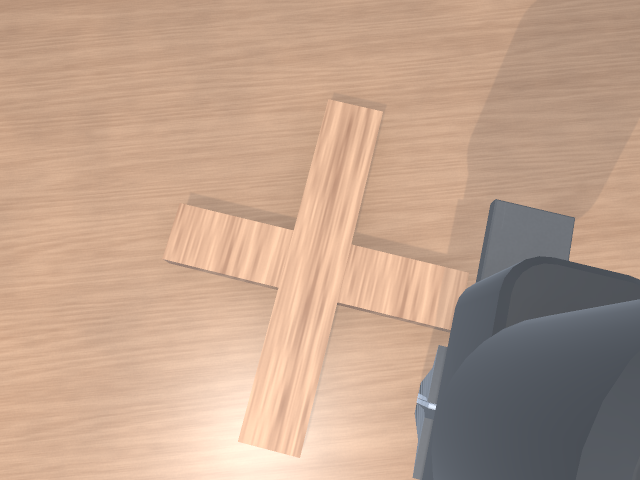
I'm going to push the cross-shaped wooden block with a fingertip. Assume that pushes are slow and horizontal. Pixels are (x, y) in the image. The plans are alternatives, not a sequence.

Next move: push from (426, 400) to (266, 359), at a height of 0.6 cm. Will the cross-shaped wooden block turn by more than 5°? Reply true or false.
true

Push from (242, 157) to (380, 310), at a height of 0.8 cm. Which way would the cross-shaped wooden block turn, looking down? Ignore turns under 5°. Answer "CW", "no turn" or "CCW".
CW

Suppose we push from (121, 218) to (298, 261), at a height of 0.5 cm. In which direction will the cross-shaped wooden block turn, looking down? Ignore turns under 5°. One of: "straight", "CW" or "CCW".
straight

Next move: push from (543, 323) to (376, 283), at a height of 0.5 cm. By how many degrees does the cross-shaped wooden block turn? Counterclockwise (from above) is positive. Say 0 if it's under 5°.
0

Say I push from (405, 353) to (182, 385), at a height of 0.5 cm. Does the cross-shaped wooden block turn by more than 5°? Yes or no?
Yes

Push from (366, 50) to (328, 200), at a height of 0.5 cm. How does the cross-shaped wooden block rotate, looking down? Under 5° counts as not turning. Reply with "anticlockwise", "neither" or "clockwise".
neither

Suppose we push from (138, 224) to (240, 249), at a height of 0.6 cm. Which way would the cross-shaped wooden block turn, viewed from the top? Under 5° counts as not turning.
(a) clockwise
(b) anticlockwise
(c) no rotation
c
